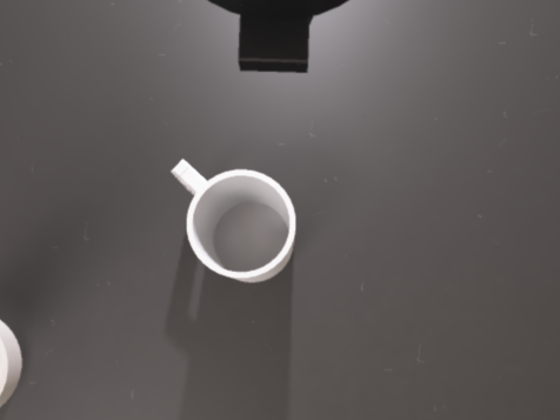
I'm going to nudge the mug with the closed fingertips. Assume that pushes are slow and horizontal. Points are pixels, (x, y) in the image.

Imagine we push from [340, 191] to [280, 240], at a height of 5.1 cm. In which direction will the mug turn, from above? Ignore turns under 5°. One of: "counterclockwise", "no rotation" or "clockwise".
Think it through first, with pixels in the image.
In the image, it goes mostly left.
The center of mass is at [241, 228]. Projected to the push's height, it's at [239, 224].
The push's line passes below the center of mass.
Pushing left, below the center of mass, turns it clockwise.
Answer: clockwise
